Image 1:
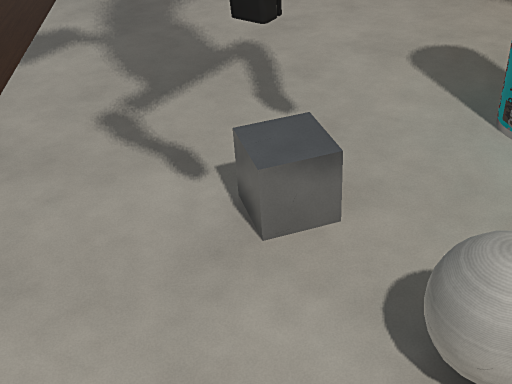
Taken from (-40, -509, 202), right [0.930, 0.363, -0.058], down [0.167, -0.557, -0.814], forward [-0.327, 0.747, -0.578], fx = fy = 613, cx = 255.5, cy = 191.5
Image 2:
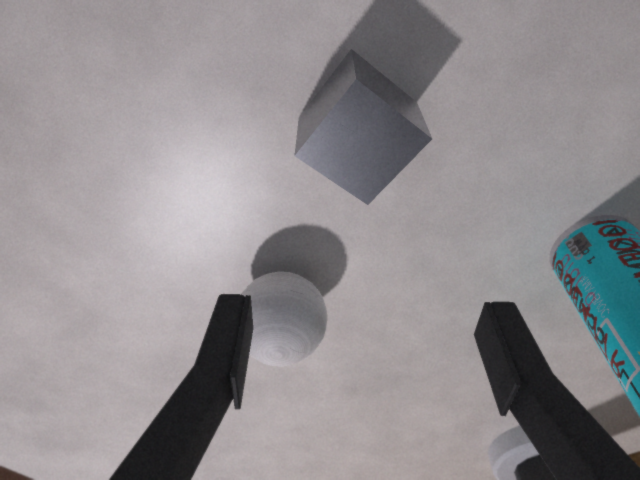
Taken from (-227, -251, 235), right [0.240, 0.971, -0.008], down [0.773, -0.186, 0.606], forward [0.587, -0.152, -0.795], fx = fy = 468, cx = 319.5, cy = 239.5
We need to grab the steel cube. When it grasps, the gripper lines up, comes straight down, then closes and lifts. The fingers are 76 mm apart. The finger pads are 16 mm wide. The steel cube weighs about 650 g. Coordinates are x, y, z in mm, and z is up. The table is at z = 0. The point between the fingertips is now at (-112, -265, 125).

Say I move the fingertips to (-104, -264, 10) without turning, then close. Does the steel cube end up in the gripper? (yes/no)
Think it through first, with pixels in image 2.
Open fingertips: (284, 165) and (424, 169)
Their height above the table: 10 mm
Way in: clear.
The fingers overlap it by 34 mm from their tips.
They meet a corner or a slope.
That's too steep for friction to hold.
Answer: no

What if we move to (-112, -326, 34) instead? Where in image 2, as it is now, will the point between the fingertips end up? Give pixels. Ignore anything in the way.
(234, 203)

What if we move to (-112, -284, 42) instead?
(315, 195)

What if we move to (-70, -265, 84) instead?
(376, 310)

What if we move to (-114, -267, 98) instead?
(352, 258)

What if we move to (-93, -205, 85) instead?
(511, 250)

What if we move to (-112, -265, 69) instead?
(356, 220)

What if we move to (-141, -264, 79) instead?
(345, 172)
